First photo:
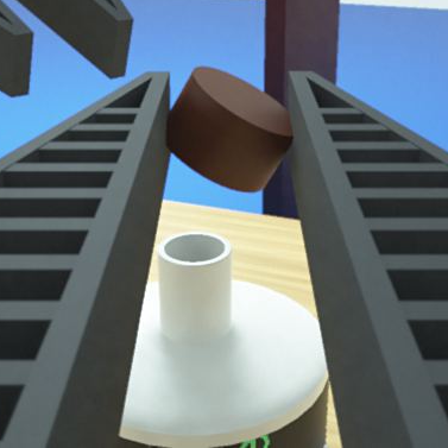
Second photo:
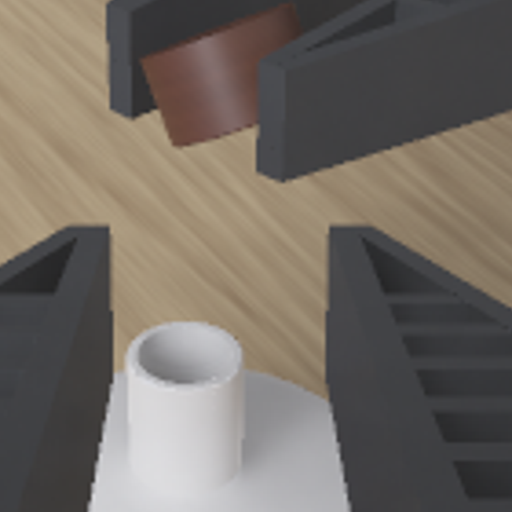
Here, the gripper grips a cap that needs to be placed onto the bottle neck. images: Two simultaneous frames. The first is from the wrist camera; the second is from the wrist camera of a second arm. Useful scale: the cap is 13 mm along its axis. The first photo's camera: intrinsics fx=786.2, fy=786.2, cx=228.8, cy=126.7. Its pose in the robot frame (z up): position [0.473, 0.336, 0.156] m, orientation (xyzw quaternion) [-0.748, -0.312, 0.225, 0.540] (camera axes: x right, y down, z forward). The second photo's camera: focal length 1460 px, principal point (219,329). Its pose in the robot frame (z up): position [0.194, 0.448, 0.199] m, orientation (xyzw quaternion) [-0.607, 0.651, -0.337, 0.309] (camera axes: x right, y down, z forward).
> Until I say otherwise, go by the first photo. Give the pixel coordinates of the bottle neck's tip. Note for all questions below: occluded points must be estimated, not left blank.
(194,247)
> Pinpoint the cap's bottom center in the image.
(212,156)
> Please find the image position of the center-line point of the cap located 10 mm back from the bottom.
(239,112)
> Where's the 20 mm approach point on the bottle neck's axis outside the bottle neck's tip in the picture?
(193,162)
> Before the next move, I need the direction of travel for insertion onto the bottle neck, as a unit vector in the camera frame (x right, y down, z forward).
[0.00, 0.95, 0.31]
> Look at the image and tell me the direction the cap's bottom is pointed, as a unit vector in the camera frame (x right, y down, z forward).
[-0.49, 0.81, 0.31]
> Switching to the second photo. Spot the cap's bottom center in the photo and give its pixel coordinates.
(247,119)
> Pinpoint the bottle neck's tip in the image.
(185,354)
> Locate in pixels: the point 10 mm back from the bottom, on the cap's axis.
(223,50)
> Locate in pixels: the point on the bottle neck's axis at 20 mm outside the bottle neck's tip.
(184,232)
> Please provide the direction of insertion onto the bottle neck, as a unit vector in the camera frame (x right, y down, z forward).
[-0.01, 0.81, 0.58]
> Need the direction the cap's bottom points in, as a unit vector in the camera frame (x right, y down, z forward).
[0.34, 0.91, 0.22]
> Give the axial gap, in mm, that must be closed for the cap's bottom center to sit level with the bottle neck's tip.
28.0 mm
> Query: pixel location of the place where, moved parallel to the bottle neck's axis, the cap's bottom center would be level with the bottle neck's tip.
(244,287)
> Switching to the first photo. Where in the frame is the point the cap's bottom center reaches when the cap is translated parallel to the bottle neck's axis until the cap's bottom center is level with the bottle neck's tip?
(213,290)
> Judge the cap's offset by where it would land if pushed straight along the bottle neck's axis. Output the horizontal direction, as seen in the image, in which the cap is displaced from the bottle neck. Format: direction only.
right
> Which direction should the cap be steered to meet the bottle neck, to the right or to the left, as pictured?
It should be steered to the left.
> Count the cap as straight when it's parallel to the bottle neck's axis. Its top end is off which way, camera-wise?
Toward the camera.
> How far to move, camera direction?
18.4 mm away from the camera.
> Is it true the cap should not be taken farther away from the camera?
No
